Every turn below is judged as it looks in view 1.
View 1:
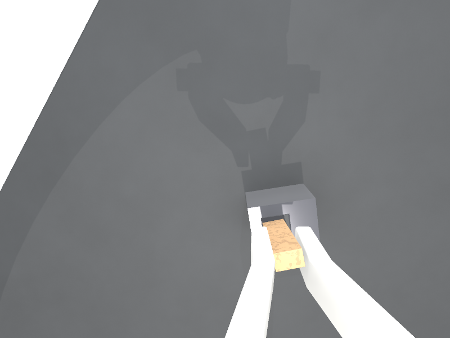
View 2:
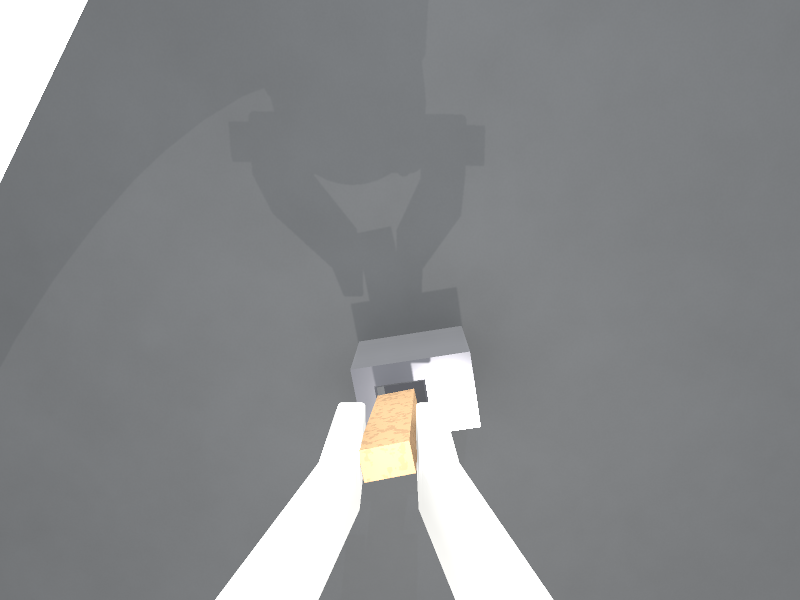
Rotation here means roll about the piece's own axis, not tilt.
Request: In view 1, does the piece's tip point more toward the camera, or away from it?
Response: Away
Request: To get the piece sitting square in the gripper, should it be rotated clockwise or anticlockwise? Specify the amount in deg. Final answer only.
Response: 12.1 degrees clockwise
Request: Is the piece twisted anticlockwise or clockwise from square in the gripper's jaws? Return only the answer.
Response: Anticlockwise
